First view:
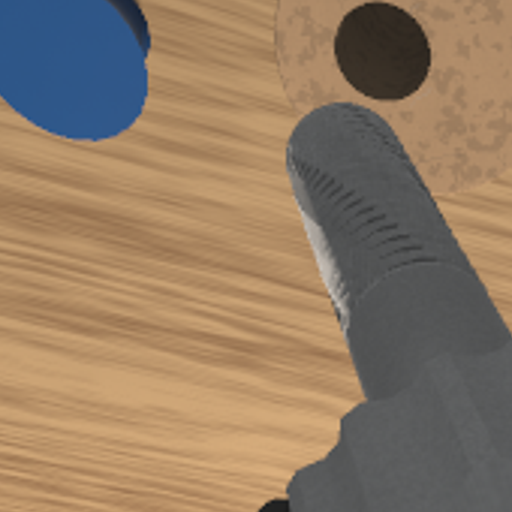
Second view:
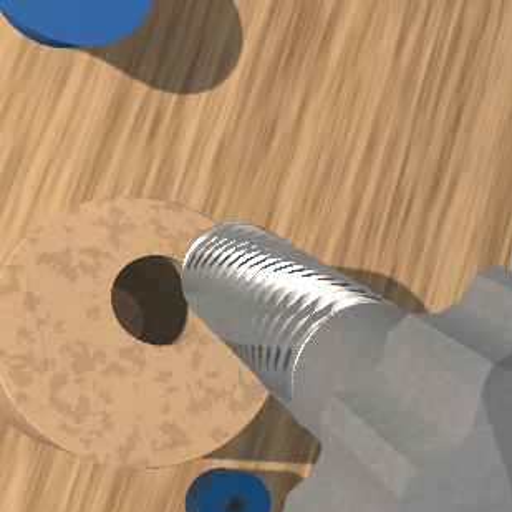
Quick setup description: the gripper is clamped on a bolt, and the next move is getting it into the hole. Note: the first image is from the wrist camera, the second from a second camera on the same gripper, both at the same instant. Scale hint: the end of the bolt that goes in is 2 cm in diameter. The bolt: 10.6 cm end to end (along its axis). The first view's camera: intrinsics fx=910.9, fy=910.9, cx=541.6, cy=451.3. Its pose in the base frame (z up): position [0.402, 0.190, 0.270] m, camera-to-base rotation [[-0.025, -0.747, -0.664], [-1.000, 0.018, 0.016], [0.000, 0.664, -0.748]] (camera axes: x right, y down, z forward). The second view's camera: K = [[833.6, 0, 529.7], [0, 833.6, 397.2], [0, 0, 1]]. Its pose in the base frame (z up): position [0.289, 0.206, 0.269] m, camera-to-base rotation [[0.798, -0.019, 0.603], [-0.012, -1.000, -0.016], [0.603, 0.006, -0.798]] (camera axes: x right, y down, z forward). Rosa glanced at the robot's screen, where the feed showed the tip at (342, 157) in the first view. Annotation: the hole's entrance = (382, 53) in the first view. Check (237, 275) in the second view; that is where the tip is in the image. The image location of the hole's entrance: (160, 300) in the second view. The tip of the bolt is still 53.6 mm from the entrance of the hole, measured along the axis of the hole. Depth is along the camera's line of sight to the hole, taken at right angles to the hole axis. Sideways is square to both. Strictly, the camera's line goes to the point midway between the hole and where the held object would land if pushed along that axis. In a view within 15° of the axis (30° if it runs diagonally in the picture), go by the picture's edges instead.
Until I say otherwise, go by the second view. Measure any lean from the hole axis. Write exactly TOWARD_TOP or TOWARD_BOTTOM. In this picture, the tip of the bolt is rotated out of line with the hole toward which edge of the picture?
TOWARD_TOP

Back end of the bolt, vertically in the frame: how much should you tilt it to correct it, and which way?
20°, up

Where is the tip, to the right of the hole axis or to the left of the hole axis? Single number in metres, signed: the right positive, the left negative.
0.0002

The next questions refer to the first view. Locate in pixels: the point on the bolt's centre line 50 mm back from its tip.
(412, 309)

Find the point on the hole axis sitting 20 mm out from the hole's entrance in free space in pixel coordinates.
(369, 87)

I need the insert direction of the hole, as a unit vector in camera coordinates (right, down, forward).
[0.00, -0.66, 0.75]

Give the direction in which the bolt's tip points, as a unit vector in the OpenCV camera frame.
[-0.34, -0.63, 0.70]

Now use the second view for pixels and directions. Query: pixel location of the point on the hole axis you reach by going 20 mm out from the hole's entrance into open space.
(184, 292)

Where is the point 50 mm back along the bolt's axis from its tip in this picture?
(349, 364)

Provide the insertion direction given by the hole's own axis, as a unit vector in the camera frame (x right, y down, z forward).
[-0.60, -0.01, 0.80]

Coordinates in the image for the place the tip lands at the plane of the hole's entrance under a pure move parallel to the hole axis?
(161, 301)

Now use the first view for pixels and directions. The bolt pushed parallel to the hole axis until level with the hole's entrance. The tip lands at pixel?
(383, 52)

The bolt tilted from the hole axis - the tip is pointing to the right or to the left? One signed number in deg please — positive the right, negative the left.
-18

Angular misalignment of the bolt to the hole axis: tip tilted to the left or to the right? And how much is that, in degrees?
Left, 18 degrees

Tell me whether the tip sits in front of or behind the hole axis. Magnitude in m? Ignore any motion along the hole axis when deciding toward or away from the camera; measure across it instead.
In front, 0.0003 m
